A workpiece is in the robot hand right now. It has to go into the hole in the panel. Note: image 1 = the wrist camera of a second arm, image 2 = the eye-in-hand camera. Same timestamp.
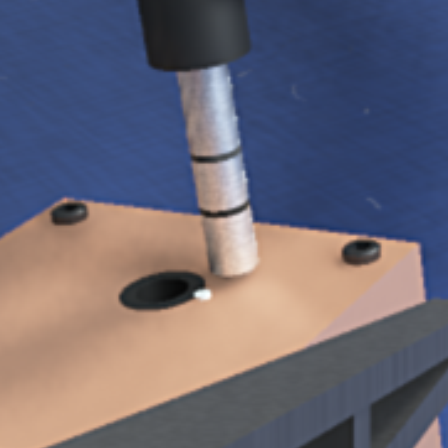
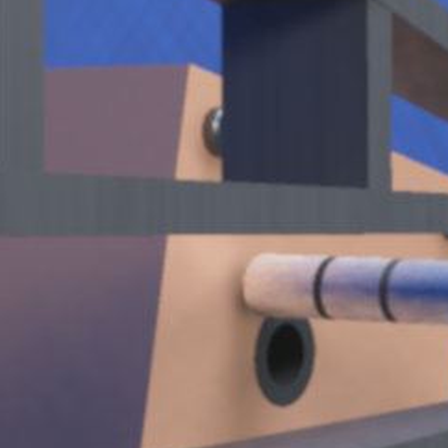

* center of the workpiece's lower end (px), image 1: [235, 271]
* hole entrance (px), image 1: [162, 290]
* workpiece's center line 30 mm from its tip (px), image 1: [199, 54]
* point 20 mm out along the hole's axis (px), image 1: [139, 146]
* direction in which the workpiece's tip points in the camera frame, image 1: [0.10, 0.95, 0.28]
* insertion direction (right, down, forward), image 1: [0.08, 0.95, 0.29]
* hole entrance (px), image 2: [285, 355]
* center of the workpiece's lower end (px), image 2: [255, 285]
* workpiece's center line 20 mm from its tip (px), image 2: [426, 292]
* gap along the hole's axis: 0.0002 m
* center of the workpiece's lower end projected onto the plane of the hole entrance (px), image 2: [253, 285]
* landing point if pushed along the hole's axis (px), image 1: [235, 272]

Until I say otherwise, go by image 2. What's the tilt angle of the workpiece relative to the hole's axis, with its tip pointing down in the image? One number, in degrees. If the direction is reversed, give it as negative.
-1

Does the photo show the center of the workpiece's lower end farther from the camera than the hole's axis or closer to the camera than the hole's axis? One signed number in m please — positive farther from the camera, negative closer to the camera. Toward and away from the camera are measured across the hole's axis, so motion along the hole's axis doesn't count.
-0.0062

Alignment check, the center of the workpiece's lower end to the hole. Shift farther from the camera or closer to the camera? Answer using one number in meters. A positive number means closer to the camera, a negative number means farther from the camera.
-0.0062

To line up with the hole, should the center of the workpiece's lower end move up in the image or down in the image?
down

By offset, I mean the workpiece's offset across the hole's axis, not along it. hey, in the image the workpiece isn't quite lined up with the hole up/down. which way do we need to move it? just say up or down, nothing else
down

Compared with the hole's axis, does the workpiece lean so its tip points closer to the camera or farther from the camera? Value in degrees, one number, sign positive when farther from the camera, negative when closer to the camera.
0

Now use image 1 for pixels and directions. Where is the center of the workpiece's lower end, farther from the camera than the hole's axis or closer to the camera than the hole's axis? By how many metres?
farther, 0.0014 m

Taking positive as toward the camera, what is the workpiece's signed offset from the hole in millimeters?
-1.4 mm

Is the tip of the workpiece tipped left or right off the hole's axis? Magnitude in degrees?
right, 1 degree
